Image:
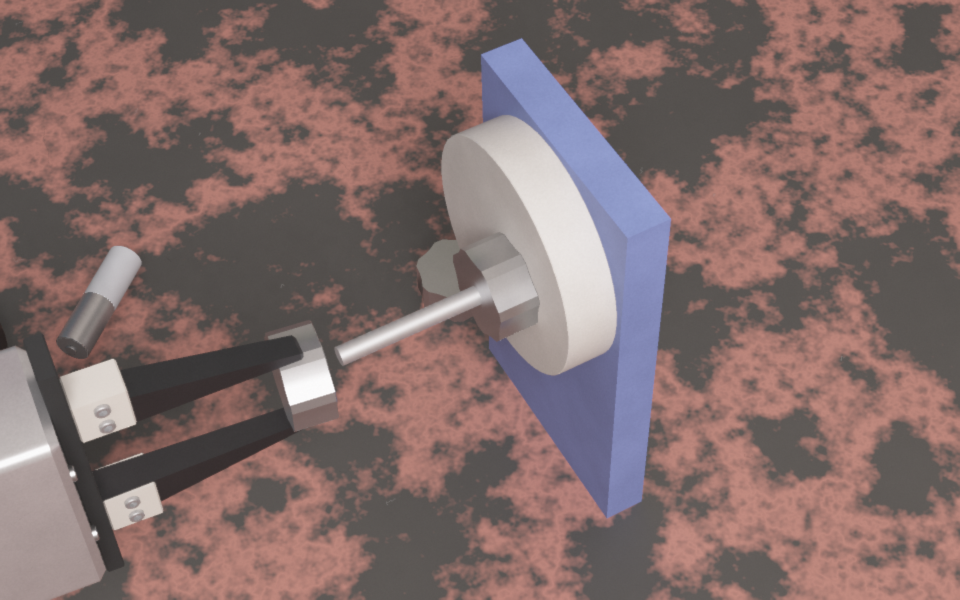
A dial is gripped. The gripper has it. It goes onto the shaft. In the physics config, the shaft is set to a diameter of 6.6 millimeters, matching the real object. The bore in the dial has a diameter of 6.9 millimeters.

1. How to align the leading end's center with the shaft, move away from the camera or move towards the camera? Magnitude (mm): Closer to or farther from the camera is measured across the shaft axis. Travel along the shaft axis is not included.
towards, 2 mm

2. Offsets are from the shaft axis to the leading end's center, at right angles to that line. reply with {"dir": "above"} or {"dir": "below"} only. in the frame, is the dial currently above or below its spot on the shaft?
{"dir": "below"}

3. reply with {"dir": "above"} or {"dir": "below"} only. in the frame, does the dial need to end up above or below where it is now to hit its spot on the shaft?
{"dir": "above"}

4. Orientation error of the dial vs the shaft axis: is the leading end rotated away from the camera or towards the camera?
towards

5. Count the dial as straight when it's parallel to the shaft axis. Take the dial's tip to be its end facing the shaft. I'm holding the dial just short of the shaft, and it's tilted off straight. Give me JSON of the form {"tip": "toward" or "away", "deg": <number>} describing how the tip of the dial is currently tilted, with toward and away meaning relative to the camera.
{"tip": "toward", "deg": 5}

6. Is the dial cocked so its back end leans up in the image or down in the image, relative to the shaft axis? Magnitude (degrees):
up, 7°

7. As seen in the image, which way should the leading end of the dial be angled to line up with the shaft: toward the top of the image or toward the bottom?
top

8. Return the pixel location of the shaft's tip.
(338, 356)

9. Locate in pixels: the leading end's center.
(323, 368)

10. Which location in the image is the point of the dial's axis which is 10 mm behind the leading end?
(293, 377)

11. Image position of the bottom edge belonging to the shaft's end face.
(343, 365)

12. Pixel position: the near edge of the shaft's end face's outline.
(340, 355)

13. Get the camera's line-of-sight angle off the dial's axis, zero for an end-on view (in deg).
84°

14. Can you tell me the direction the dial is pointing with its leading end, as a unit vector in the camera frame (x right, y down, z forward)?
[0.94, -0.28, 0.20]

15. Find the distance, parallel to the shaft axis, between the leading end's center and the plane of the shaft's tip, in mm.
6 mm

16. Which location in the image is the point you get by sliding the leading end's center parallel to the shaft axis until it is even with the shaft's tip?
(339, 361)
